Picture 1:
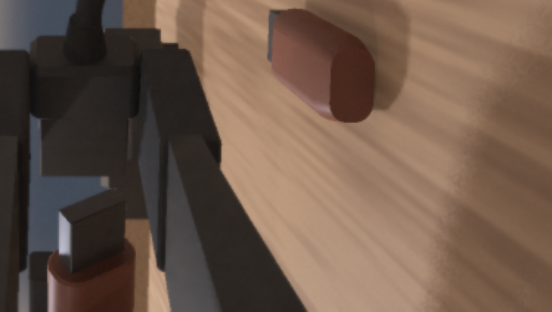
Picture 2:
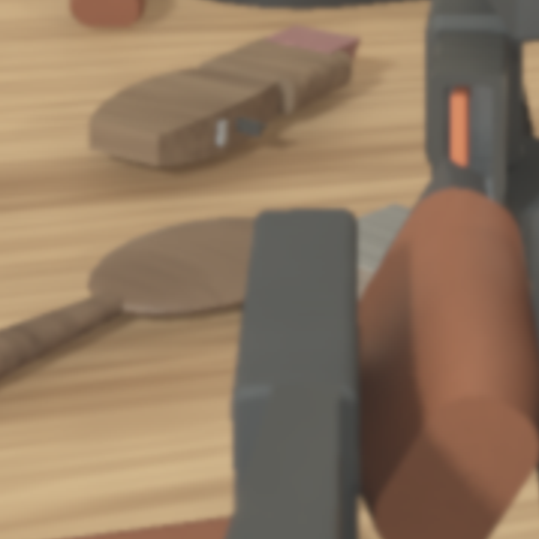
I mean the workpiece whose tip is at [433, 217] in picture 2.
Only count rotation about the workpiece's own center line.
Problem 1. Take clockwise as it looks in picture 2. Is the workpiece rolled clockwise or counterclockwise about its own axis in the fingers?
Clockwise
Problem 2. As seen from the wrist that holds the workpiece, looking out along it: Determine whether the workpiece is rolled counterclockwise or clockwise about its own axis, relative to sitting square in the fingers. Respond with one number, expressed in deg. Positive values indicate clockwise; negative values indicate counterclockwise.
30
